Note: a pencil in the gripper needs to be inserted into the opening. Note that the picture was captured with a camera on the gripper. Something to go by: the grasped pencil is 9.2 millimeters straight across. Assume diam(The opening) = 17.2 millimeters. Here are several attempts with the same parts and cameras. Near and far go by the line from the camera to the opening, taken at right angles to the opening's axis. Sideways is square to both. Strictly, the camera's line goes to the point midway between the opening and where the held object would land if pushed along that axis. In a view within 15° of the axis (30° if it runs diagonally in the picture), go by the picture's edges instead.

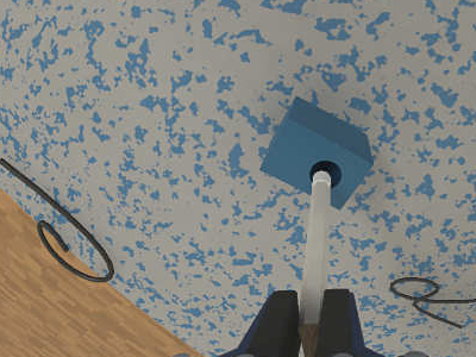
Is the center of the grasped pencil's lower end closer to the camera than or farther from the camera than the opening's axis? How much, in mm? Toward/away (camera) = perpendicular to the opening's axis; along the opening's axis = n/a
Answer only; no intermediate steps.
2 mm farther
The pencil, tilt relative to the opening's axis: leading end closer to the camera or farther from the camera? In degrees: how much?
0 degrees
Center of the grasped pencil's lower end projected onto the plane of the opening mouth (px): (321, 177)

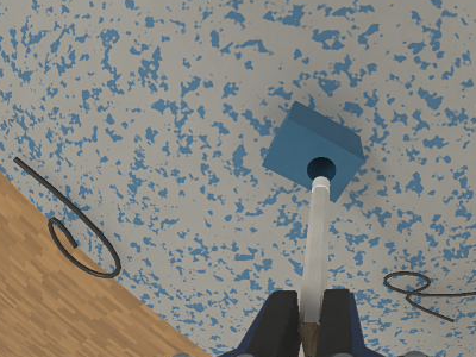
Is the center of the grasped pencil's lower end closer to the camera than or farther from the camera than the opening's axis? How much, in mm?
2 mm closer
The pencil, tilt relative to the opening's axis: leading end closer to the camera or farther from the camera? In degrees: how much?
0 degrees
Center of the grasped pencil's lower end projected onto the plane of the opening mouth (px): (322, 167)

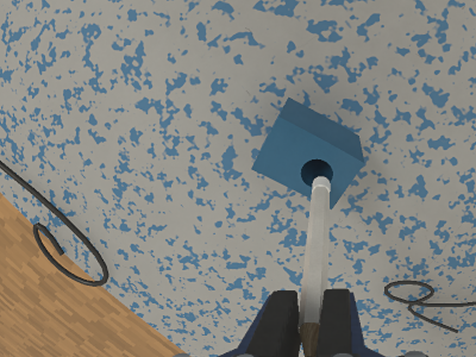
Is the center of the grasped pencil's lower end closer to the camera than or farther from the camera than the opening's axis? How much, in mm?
5 mm farther
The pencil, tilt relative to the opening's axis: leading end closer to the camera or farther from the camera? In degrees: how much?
0 degrees
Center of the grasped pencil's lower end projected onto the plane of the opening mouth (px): (321, 182)

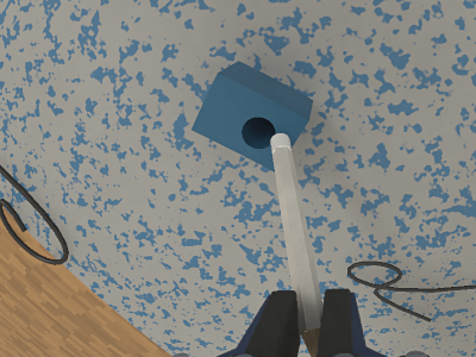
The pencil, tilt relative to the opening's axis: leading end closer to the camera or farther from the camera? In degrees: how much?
10 degrees closer
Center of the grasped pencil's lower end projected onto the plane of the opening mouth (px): (280, 137)

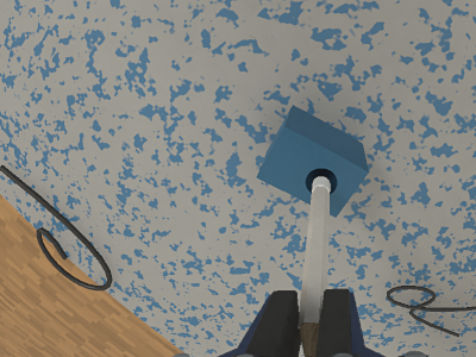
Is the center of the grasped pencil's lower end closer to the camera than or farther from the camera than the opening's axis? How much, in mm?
0 mm
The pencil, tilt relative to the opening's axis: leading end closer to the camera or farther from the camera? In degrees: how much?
0 degrees
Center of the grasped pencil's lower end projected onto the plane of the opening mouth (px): (321, 182)

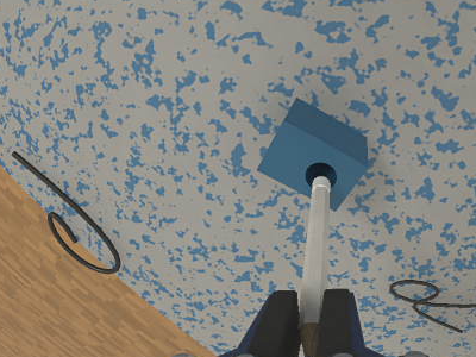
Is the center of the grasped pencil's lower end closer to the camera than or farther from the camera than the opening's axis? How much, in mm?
2 mm farther
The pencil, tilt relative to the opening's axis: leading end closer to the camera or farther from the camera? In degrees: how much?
3 degrees farther
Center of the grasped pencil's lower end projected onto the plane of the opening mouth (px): (321, 181)

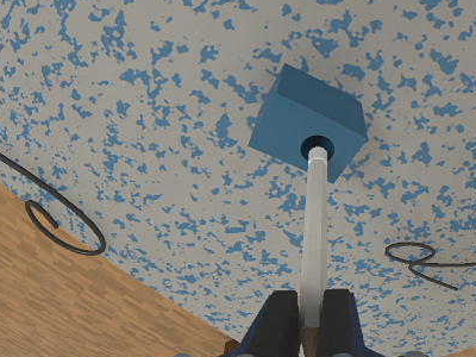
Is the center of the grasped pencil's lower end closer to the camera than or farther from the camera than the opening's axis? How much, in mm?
2 mm farther
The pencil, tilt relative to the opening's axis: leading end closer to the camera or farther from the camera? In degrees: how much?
0 degrees
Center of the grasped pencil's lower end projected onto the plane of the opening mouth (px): (318, 153)

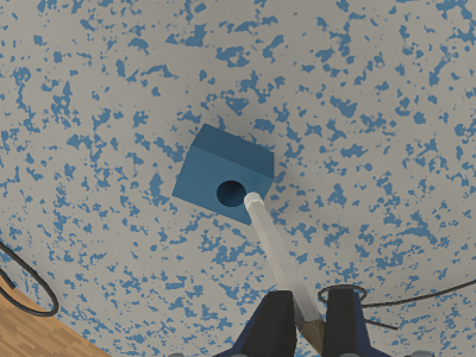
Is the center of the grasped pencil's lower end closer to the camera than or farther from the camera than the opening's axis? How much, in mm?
4 mm closer
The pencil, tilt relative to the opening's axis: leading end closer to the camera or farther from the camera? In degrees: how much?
6 degrees farther
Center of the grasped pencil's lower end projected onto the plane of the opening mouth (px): (252, 190)
